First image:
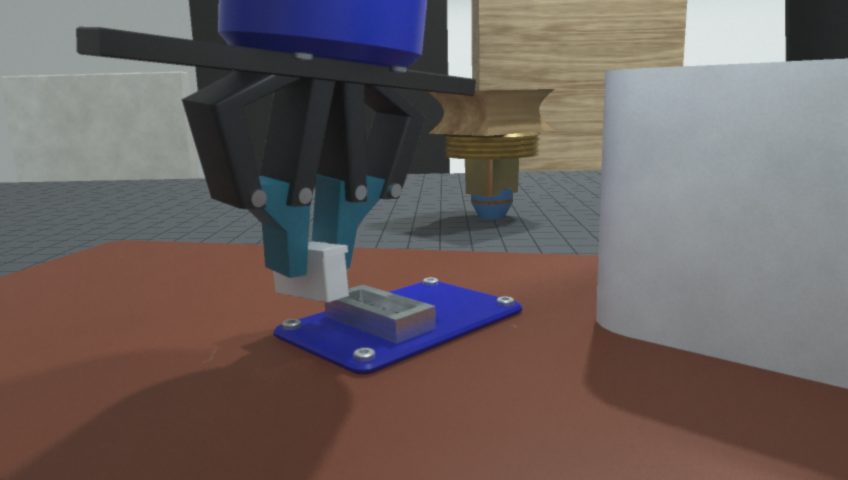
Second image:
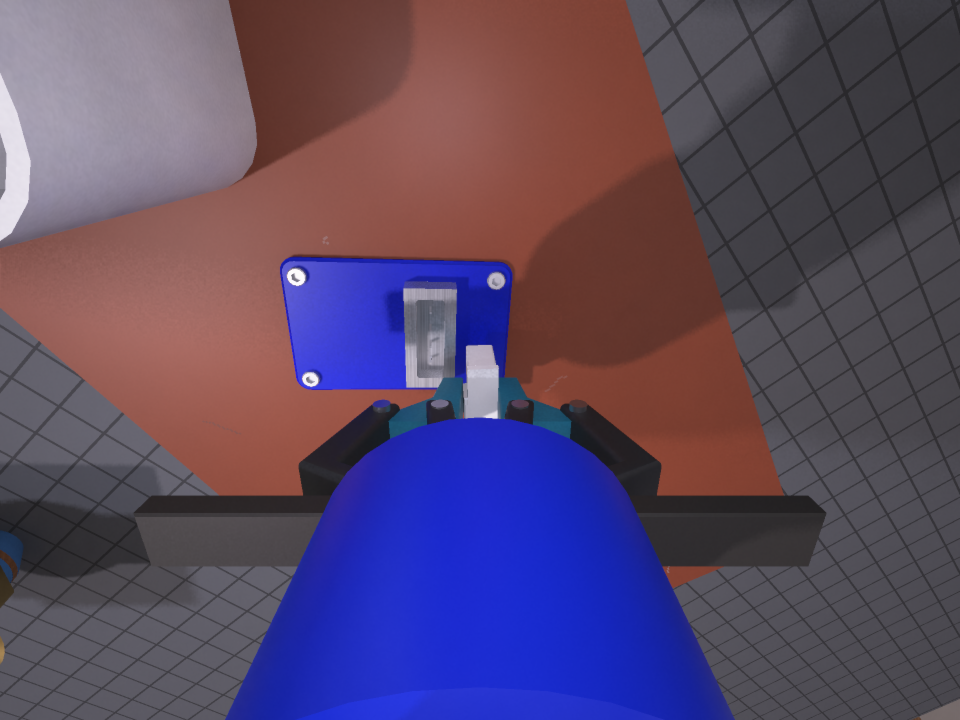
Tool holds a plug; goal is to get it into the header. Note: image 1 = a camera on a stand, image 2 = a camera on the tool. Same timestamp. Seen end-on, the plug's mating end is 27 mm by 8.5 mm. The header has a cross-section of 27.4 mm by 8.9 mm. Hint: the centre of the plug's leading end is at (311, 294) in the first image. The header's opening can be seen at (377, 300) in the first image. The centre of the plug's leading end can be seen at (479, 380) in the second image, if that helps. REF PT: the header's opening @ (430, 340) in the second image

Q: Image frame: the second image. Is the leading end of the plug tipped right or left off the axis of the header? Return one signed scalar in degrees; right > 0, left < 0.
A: 1

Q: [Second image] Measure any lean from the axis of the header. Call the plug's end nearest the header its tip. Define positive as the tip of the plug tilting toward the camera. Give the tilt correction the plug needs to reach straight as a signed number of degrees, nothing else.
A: -4

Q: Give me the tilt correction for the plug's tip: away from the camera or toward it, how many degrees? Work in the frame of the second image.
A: Away from the camera, 4°

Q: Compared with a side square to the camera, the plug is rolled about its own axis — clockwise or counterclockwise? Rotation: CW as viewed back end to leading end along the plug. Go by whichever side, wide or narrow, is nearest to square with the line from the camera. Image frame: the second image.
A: Clockwise

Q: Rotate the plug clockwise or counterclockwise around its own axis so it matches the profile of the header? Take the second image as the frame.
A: Clockwise

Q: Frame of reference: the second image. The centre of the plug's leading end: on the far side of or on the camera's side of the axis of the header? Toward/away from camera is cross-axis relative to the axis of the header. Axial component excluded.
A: Far side
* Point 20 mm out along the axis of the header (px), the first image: (375, 238)
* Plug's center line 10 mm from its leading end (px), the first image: (307, 263)
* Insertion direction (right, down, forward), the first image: [0.02, 0.98, 0.22]
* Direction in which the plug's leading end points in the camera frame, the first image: [0.08, 0.98, 0.16]
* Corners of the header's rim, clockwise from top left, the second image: (415, 299), (444, 300), (443, 378), (417, 378)
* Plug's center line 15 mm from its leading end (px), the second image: (482, 407)
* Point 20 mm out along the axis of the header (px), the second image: (429, 369)
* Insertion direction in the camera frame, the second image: [-0.08, -0.45, 0.89]
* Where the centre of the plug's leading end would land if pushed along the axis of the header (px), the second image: (478, 375)
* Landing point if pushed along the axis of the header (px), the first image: (311, 304)
